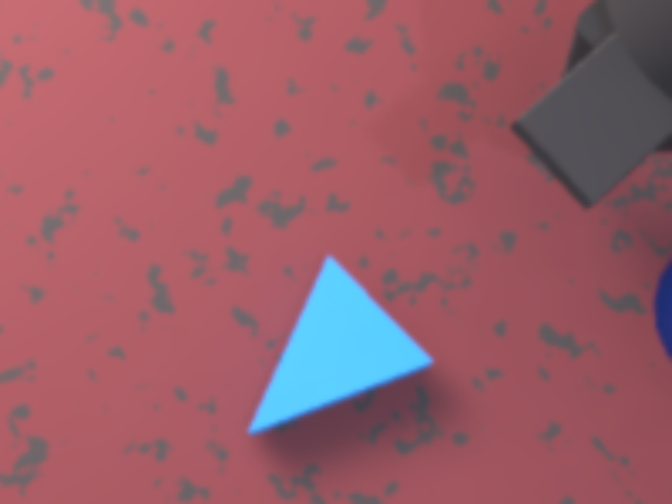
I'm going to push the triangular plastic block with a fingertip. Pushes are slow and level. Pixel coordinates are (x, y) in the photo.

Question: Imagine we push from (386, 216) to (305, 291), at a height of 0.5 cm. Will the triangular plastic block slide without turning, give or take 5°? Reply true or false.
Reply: false
